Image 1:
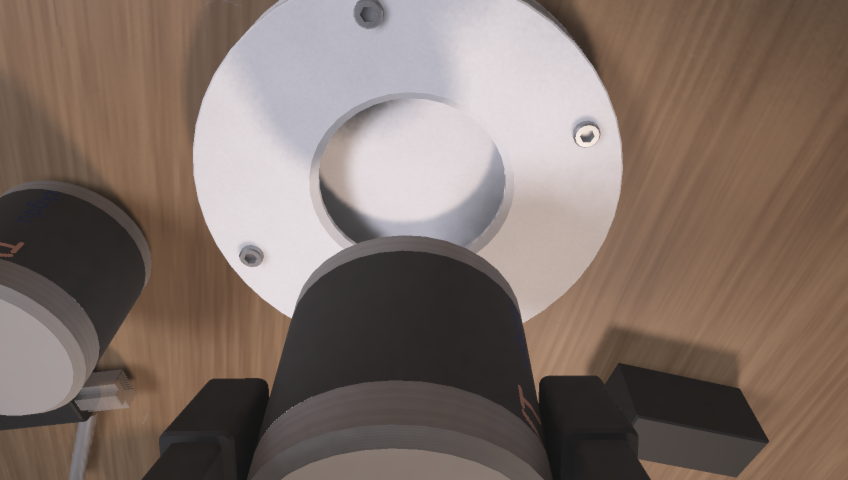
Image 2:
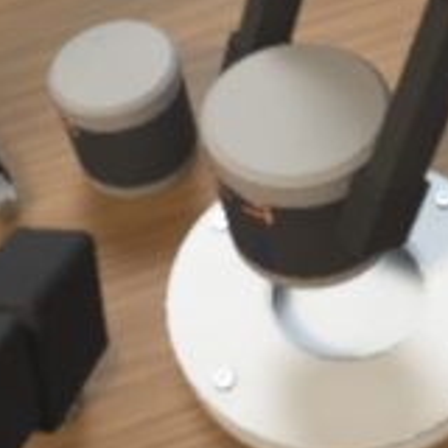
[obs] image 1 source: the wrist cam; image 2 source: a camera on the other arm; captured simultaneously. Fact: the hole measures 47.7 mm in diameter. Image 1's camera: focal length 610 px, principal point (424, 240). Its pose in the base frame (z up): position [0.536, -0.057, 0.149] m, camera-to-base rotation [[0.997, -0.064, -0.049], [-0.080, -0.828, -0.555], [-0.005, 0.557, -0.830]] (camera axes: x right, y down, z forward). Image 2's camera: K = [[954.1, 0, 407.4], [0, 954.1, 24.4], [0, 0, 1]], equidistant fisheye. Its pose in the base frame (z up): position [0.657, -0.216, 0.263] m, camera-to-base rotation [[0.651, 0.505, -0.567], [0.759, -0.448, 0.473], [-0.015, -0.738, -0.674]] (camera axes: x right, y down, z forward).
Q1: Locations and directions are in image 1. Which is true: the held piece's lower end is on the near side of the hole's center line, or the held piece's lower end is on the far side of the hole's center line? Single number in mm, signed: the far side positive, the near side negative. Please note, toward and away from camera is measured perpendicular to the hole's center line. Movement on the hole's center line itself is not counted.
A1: 8.0
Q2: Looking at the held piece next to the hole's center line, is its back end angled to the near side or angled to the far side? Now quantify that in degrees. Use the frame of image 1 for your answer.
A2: 0 degrees
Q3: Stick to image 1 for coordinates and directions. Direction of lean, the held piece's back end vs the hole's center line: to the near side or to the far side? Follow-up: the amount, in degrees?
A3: 0 degrees
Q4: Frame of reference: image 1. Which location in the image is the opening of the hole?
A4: (411, 190)
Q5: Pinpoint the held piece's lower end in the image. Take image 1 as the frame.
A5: (408, 322)
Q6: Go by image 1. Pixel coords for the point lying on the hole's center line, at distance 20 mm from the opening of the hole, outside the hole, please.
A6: (409, 234)
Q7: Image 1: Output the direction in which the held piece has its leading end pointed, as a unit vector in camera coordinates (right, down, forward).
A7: [0.01, -0.56, 0.83]
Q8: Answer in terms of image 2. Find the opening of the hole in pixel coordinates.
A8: (348, 286)
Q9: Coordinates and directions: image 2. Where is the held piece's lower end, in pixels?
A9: (313, 221)
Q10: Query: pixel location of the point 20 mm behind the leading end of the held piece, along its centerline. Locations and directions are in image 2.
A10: (306, 175)
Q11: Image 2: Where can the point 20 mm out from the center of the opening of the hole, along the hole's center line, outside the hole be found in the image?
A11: (343, 250)
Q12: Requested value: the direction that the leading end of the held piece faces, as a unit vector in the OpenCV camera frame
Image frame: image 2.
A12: [0.02, 0.74, 0.67]
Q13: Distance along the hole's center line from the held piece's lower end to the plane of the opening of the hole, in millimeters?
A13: 40.7 mm
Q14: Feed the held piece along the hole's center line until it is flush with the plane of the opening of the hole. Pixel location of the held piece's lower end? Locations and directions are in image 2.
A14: (326, 299)
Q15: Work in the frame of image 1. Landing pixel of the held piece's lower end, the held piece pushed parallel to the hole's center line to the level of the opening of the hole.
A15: (412, 217)
